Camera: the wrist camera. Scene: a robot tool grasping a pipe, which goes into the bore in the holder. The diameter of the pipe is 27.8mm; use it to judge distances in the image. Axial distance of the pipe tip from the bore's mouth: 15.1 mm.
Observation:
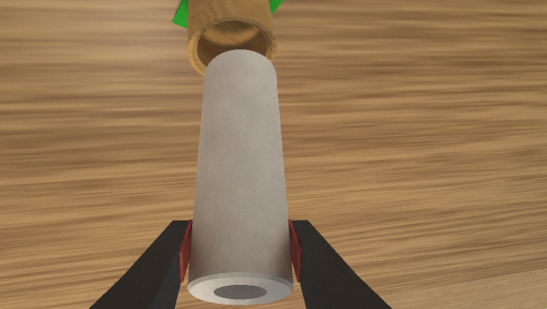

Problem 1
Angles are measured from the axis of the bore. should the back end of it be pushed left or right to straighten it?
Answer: right
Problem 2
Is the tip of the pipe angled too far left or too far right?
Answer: Too far right
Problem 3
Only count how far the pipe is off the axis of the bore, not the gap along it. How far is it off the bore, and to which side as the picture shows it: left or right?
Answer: 2.3 mm to the right
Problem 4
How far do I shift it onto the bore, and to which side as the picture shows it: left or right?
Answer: 2.3 mm to the left
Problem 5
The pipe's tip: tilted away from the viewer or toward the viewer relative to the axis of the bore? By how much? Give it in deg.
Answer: Away, 6°
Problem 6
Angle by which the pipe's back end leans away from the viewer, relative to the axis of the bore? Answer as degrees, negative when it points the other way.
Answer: -6
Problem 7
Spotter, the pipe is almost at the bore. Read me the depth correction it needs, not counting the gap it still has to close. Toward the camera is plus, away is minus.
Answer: -1.3 mm
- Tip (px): [240, 78]
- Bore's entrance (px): [232, 53]
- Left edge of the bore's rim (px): [197, 56]
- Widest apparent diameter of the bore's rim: 71 px
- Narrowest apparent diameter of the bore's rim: 53 px
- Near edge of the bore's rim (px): [229, 24]
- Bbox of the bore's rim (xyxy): [196, 24, 267, 77]
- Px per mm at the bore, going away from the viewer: 1.8
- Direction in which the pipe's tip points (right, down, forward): [0.00, -0.81, 0.58]
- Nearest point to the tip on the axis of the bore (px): [234, 81]
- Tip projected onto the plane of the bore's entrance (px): [237, 50]
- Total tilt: 7°
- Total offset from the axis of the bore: 2.6 mm
